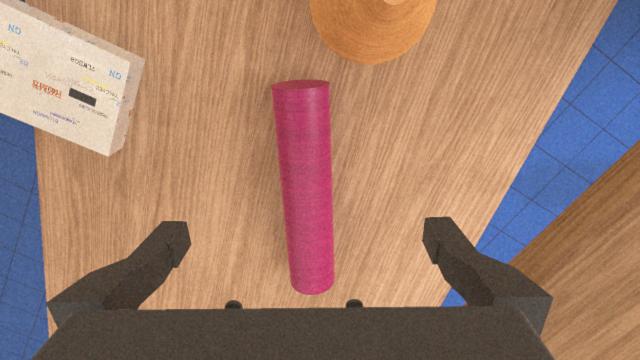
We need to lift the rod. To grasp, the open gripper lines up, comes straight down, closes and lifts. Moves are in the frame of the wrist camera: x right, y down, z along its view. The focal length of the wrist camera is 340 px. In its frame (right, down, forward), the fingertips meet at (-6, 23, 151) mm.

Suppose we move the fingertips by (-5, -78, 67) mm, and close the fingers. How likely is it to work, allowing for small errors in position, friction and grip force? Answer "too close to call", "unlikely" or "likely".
likely

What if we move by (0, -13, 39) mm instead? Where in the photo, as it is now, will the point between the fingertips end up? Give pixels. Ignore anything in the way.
(308, 197)
